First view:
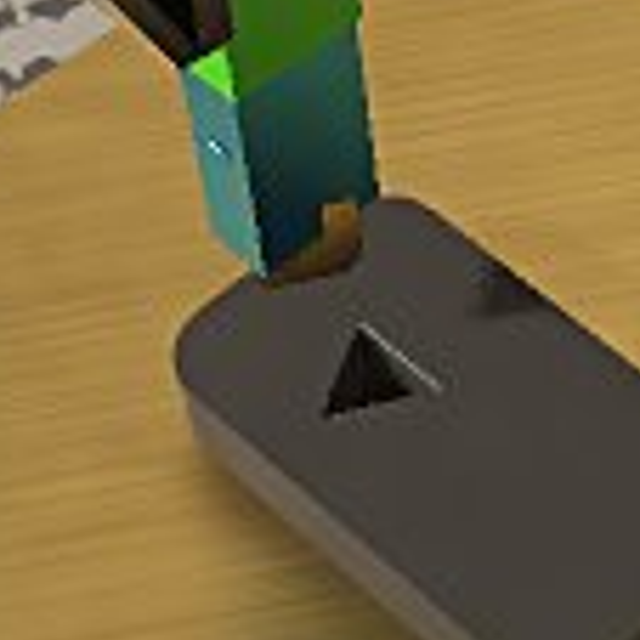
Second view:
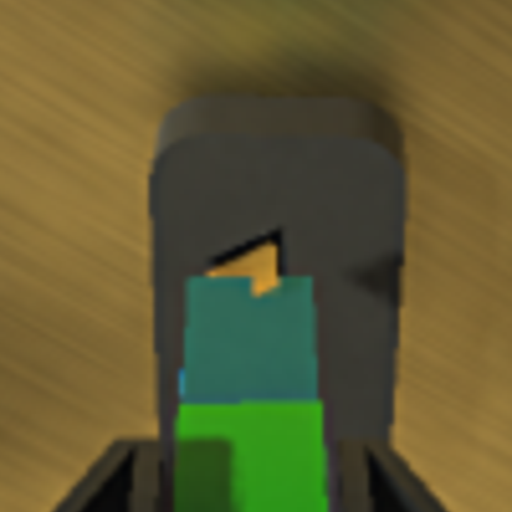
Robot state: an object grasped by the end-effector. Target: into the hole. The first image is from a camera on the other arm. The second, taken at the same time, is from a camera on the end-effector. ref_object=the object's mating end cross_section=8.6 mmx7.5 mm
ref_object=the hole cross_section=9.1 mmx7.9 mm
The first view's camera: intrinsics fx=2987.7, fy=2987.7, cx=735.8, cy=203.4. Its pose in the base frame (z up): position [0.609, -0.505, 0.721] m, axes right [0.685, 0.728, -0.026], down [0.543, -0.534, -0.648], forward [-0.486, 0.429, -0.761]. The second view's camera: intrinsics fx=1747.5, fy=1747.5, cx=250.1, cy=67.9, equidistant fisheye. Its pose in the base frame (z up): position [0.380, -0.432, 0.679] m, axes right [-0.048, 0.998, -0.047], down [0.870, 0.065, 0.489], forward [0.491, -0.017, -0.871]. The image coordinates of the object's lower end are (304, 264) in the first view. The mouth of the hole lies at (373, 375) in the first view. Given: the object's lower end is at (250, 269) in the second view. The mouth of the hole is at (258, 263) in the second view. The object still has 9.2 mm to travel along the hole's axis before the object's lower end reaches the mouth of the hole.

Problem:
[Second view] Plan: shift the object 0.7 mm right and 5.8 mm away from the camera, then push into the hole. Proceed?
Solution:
Not yet. Tilt the object's rear end 3° left, pivoting on its tip. Then make that move, and slide it straight in.
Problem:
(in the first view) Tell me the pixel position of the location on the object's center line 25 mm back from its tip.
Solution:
(265, 27)
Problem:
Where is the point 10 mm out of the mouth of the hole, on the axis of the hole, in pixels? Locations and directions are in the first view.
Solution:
(357, 295)
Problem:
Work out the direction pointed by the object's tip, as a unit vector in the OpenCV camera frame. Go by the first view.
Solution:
[0.00, 0.68, 0.73]
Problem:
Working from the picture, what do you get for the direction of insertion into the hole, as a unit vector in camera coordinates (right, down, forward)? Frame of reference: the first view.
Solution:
[0.03, 0.65, 0.76]
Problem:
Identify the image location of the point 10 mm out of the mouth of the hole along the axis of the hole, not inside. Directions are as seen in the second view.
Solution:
(254, 323)
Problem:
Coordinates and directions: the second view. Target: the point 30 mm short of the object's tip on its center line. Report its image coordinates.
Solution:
(250, 481)
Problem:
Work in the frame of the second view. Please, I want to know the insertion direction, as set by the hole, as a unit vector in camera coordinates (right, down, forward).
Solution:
[0.05, -0.49, 0.87]
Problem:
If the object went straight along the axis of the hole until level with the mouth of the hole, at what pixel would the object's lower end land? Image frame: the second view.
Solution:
(254, 215)
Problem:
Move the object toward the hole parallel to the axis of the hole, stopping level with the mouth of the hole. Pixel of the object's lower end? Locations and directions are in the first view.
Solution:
(320, 338)
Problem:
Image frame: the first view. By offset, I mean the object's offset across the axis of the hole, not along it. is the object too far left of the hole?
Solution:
yes
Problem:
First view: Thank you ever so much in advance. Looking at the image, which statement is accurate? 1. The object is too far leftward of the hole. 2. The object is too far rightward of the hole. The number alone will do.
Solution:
1
